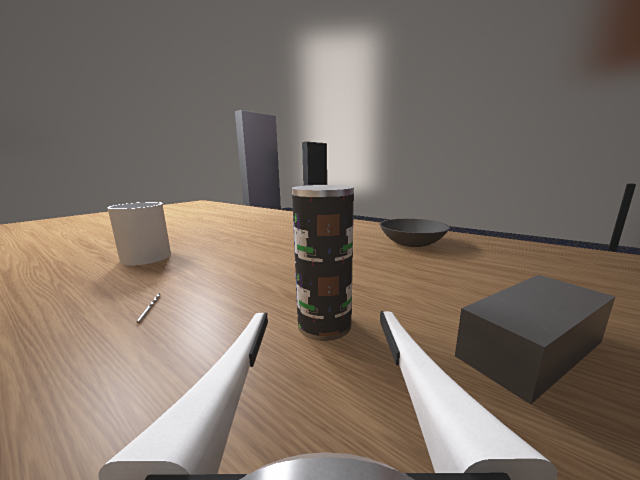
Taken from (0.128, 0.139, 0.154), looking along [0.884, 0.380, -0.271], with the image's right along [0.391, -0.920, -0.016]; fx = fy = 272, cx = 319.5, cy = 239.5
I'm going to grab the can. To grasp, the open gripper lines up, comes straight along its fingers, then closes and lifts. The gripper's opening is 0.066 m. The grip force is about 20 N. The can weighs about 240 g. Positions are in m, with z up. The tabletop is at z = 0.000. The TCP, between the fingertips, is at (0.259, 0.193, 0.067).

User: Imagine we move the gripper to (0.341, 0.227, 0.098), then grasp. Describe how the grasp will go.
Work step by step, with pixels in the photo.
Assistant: Open fingertips: (285, 230) and (360, 229)
Their height above the table: 0.098 m
Way in: clear.
The fingers overlap it by 0.020 m from their tips.
Width at the pads: 0.050 m
Once gripped, the pads press on it about 15° from head-on.
Weight: about 240 g
Center of mass: (323, 260)
The pads can hold that.
Answer: It's held firmly, and lifts cleanly.

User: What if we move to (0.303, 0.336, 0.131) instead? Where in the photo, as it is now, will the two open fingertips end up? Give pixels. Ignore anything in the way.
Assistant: (151, 193) and (227, 192)

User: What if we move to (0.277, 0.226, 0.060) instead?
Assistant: (243, 304) and (337, 303)

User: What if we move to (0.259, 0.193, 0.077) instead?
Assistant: (266, 302) and (380, 301)
